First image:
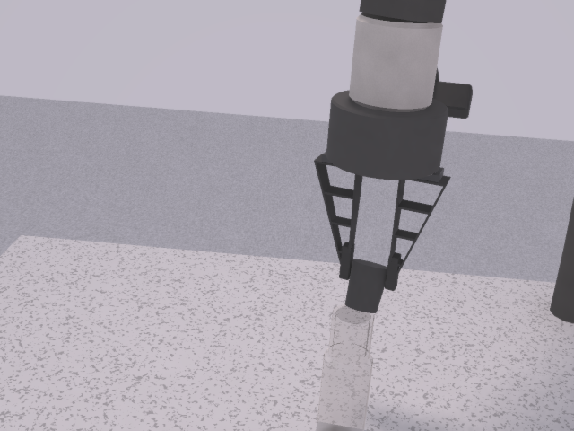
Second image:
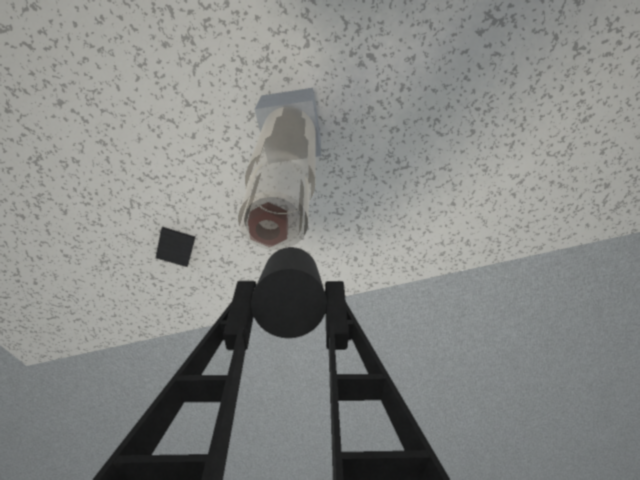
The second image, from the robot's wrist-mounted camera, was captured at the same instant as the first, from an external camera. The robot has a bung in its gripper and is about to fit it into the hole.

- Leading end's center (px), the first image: (360, 308)
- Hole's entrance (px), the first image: (353, 314)
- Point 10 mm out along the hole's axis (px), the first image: (354, 304)
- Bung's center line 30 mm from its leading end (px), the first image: (369, 271)
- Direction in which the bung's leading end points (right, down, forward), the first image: [-0.22, 0.97, 0.08]
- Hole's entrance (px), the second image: (273, 222)
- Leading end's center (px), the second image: (291, 272)
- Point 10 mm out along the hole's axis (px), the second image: (271, 233)
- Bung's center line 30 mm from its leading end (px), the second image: (289, 298)
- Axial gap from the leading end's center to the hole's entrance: 17.8 mm
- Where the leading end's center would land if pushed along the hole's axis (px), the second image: (293, 250)
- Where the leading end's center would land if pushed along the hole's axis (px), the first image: (358, 327)
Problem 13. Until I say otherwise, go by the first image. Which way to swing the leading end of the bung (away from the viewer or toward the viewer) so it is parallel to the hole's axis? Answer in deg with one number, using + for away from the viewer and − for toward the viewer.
19
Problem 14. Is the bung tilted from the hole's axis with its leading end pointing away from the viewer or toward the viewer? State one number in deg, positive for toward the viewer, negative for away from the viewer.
19
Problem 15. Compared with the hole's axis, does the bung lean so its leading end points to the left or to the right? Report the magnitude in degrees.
Left, 7°
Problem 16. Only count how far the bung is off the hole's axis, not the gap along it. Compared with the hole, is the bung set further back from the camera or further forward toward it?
Further forward
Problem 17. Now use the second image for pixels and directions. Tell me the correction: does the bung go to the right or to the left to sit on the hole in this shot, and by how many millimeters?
To the left, 11.7 millimeters
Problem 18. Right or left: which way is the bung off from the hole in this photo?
It's off to the right.
